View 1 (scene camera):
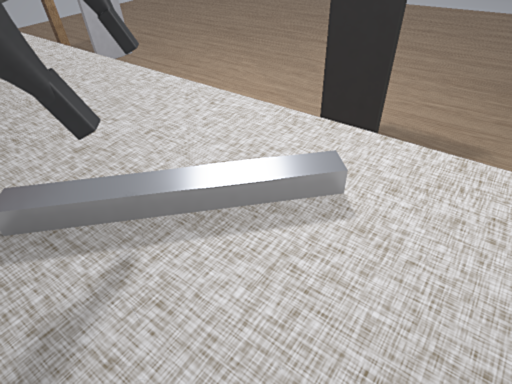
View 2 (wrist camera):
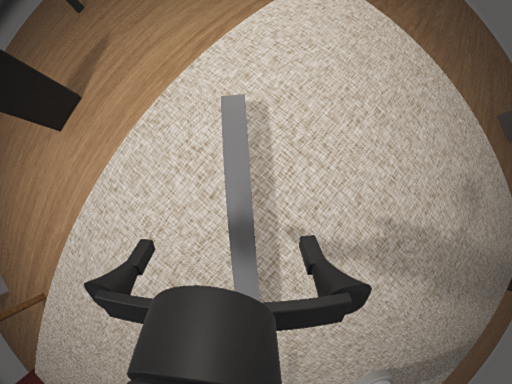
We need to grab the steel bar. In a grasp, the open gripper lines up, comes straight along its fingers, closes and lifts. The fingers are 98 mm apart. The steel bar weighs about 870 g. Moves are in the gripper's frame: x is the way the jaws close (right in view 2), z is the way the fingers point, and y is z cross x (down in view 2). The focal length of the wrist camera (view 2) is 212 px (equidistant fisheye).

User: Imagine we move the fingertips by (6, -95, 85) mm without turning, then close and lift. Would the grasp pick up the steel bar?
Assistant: No
